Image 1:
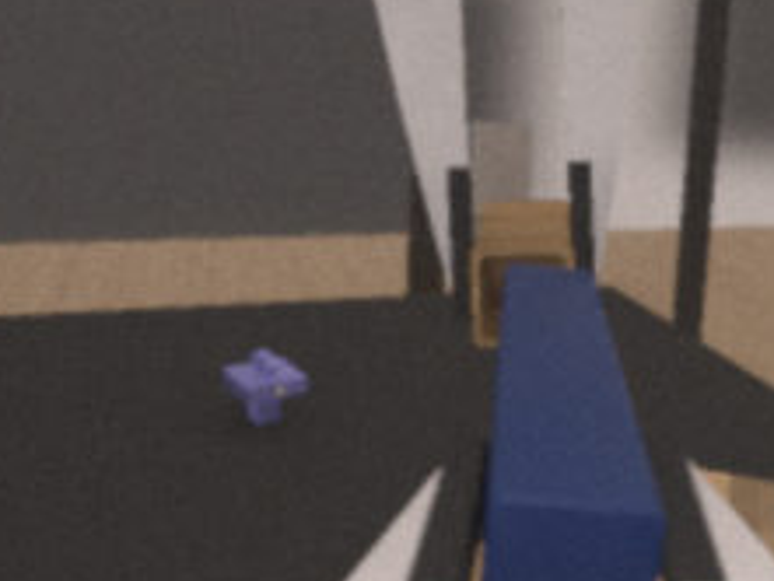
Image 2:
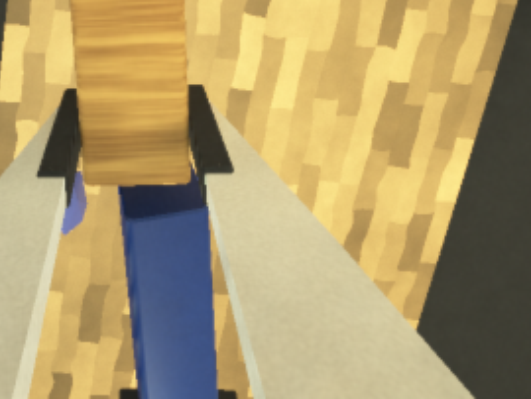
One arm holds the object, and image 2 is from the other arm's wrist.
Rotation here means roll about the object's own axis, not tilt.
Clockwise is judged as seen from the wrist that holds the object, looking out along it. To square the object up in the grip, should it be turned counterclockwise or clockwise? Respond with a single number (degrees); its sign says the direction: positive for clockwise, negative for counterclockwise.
-9
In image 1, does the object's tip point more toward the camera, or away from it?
Away
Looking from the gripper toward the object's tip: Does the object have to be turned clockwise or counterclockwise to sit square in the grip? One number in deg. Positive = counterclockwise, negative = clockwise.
+9
